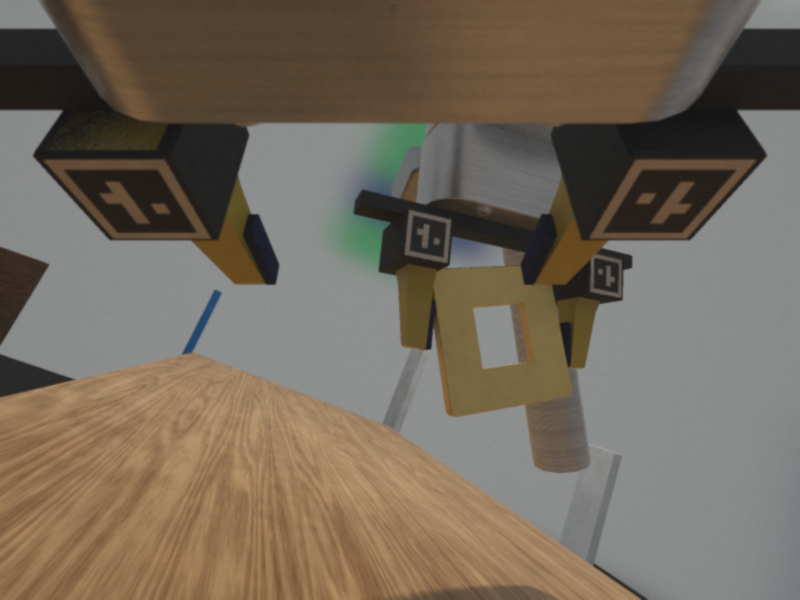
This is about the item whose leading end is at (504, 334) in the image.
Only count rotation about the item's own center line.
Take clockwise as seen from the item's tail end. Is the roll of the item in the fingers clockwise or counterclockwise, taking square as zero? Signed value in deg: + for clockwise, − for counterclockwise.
13
